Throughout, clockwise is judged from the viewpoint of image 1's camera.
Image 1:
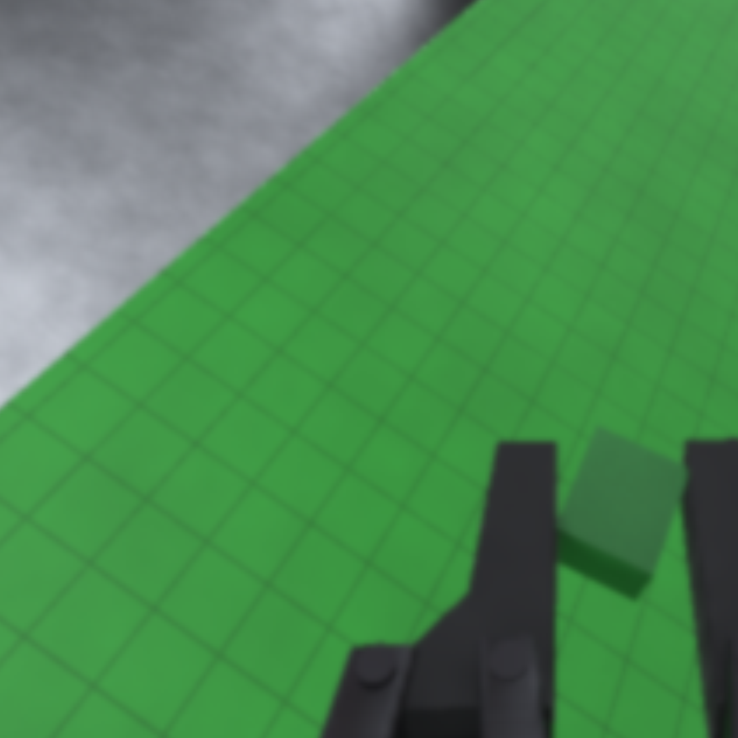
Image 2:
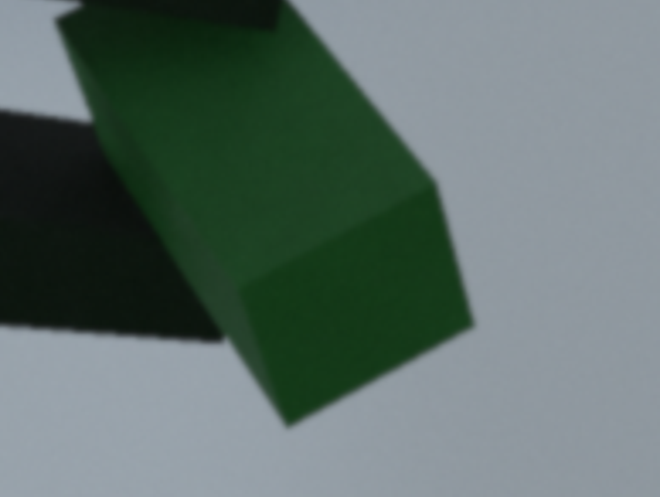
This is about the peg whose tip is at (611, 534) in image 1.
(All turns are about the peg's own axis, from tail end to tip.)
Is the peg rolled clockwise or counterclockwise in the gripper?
clockwise
